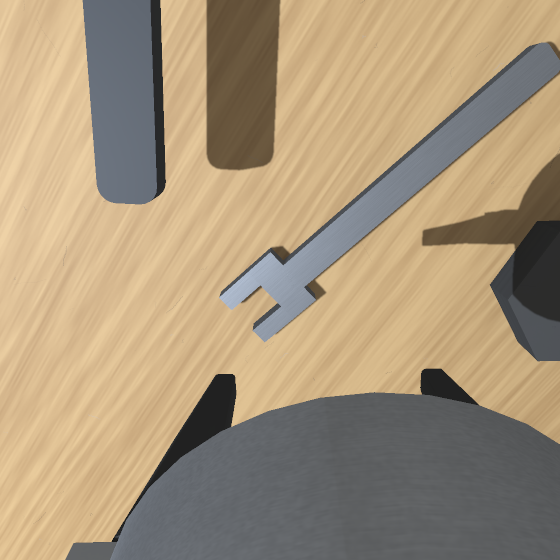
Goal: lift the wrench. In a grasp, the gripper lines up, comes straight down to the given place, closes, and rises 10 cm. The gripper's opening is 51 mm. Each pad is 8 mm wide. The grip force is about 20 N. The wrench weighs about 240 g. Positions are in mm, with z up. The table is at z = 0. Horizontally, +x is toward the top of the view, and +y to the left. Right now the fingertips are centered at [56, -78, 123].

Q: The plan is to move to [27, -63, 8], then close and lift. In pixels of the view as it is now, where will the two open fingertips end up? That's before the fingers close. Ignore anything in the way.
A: [229, 316] and [327, 313]

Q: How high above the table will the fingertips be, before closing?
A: 8 mm

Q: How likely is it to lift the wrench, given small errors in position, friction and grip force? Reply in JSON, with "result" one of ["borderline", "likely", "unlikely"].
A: {"result": "borderline"}
